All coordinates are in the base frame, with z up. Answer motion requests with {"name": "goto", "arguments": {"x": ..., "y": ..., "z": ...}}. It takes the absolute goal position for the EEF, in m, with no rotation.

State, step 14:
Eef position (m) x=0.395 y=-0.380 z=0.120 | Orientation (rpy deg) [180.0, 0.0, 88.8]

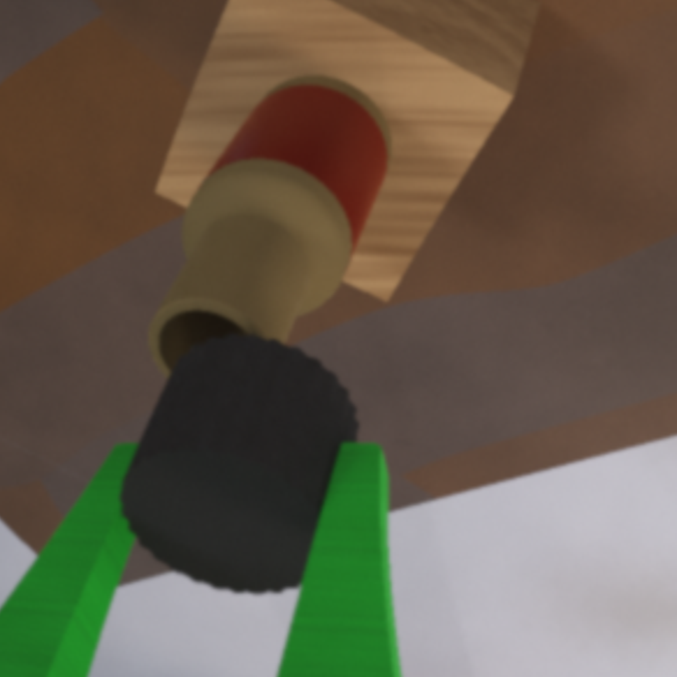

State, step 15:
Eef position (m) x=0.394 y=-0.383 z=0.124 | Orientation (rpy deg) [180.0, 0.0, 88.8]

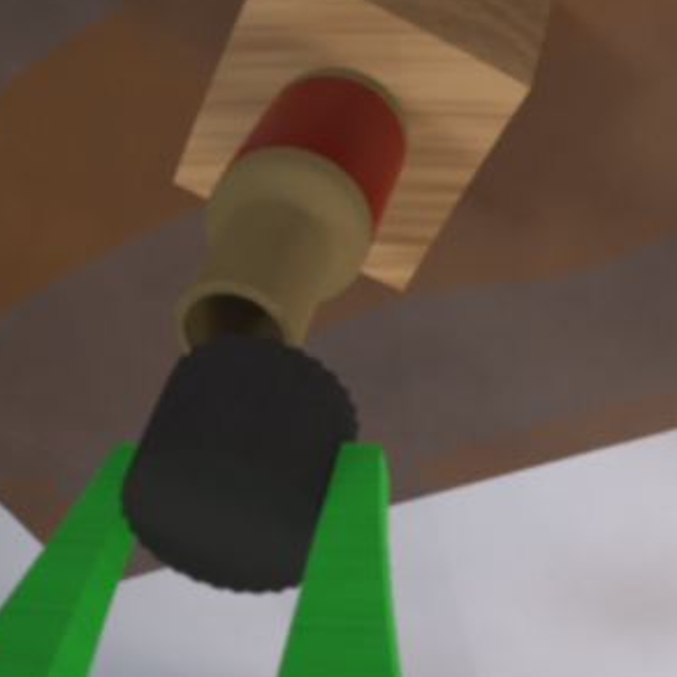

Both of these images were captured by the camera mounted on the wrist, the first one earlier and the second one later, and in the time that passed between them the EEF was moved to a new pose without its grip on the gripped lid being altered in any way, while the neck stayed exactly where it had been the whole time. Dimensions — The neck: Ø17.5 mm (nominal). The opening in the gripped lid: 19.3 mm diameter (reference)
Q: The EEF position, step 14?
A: x=0.395 y=-0.380 z=0.120
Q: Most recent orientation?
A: [180.0, 0.0, 88.8]
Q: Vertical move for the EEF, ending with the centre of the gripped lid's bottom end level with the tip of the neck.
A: {"name": "goto", "arguments": {"x": 0.394, "y": -0.383, "z": 0.111}}
